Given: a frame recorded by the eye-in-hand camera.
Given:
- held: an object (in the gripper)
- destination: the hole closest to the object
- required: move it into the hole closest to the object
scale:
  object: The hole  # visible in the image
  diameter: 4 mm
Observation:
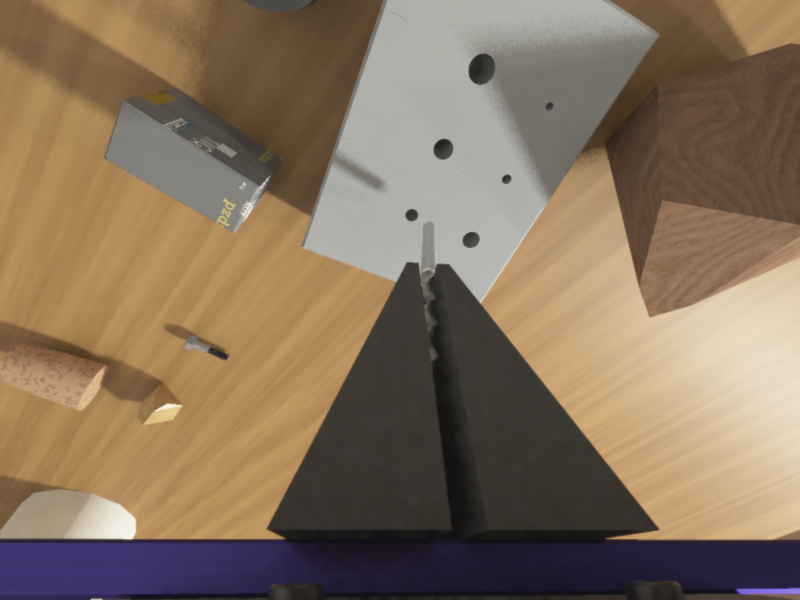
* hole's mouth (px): (411,215)
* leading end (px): (429,227)
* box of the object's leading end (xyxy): [423, 221, 435, 232]
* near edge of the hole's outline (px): (410,209)
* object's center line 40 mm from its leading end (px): (428,304)
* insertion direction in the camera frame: [-0.03, -0.56, 0.83]
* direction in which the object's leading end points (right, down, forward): [0.07, -0.55, 0.83]
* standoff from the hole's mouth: 9 mm
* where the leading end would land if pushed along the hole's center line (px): (426,215)
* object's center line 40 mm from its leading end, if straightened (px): (449,305)
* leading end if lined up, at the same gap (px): (413,226)
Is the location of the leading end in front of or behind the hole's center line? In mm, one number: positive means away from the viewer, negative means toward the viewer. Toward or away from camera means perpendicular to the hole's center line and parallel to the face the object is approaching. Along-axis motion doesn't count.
1
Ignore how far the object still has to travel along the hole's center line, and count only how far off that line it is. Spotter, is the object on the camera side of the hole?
No
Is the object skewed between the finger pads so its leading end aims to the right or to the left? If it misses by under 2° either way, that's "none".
right
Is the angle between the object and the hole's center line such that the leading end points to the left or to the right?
right
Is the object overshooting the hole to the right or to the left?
right
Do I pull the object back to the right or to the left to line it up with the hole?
left
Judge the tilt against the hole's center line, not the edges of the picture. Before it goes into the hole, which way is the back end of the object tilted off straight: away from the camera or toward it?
The back end is tilted 2° toward the camera.
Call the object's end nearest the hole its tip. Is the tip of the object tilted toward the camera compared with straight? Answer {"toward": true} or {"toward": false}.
{"toward": false}
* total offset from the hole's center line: 5 mm
